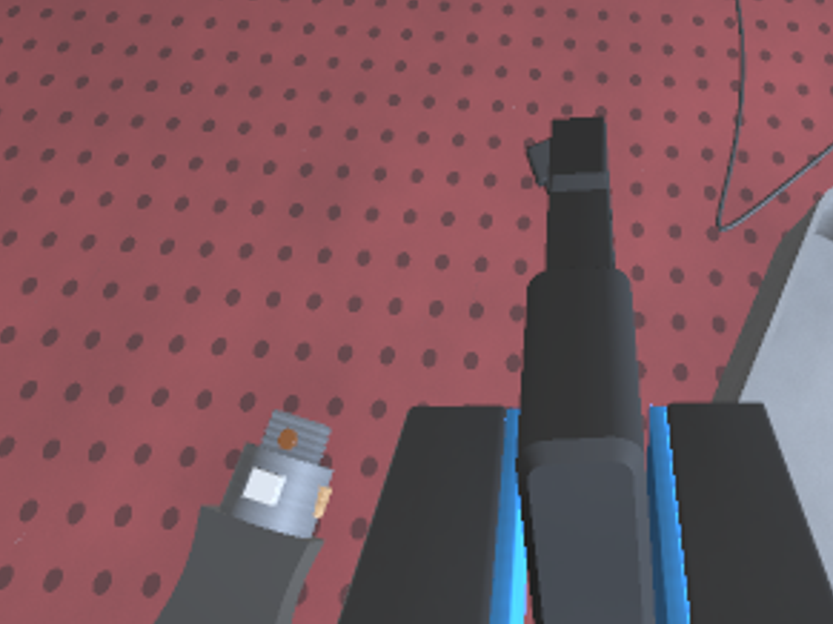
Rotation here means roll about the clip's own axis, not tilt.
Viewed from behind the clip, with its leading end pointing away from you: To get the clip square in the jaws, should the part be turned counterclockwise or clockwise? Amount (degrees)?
Clockwise, 3°

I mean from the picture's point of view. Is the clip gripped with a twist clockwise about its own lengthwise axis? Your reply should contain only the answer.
No

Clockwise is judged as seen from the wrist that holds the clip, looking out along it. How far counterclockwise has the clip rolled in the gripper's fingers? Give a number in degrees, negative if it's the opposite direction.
3
